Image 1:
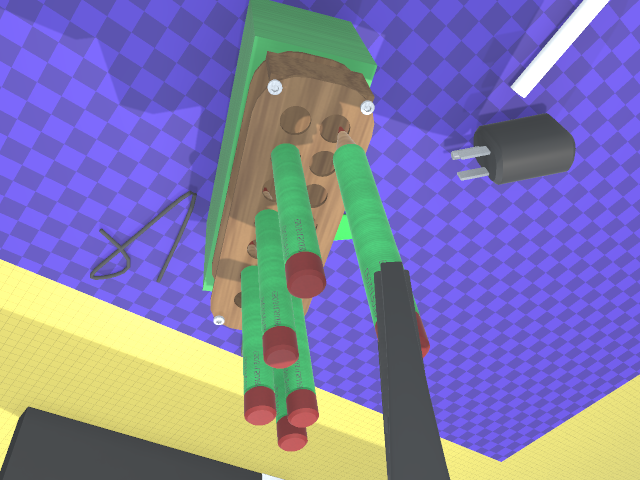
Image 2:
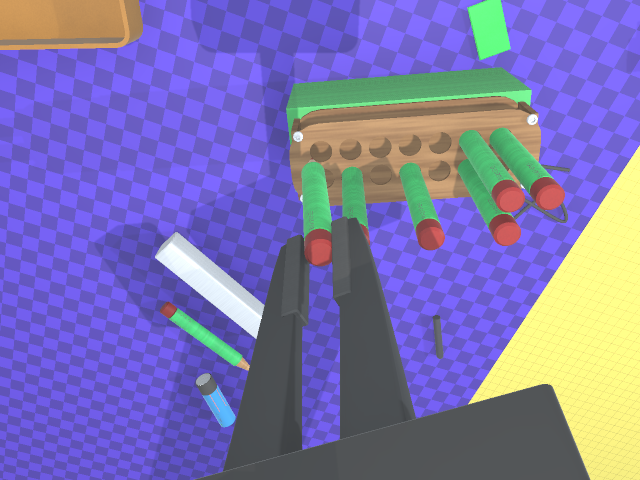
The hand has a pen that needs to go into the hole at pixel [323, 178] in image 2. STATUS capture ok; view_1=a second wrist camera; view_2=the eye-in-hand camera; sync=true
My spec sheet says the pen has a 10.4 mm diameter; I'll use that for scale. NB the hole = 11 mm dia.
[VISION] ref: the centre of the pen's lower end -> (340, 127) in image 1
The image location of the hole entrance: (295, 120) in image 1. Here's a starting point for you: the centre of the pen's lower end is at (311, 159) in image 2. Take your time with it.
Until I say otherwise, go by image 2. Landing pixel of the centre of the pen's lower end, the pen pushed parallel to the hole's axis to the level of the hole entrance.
(312, 153)
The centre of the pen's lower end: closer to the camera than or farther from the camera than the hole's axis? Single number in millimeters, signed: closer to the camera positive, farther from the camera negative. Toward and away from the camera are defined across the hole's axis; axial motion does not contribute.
12.9
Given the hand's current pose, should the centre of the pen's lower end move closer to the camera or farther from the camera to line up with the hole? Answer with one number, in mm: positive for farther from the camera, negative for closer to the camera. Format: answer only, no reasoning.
12.9
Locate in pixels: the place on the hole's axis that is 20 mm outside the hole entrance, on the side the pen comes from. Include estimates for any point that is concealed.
(322, 195)
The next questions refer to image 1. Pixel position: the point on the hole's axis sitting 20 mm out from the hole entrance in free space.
(301, 148)
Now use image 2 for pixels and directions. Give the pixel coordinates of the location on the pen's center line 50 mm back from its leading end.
(315, 201)
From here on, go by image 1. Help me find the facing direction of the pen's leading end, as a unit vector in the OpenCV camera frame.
[-0.12, -0.66, 0.74]
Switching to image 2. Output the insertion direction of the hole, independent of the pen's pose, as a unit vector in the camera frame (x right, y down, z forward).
[0.03, -0.48, 0.88]
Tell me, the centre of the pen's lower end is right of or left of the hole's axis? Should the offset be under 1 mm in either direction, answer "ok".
left
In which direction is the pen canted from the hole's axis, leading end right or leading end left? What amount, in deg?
left, 4 degrees
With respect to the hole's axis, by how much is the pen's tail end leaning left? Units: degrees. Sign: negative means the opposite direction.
-4
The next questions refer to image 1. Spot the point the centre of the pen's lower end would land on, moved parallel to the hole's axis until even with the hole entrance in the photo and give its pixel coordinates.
(336, 117)
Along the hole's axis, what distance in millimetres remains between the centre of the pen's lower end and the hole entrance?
7.9 mm
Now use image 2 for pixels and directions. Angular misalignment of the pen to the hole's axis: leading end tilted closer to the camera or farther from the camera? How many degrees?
farther, 1 degree
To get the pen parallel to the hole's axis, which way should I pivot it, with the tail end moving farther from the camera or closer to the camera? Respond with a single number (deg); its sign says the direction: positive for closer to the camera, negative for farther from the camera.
-1
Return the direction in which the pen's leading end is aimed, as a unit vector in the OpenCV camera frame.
[-0.04, -0.46, 0.88]
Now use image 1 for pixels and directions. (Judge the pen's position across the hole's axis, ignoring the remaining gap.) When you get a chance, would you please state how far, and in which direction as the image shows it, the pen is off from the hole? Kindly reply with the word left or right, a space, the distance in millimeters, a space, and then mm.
right 14.0 mm
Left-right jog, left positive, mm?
14.0 mm
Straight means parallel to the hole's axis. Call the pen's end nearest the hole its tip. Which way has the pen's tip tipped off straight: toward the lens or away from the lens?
Toward the lens, by 4°.
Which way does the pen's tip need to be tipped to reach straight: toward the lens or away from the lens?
Away from the lens, by 4°.
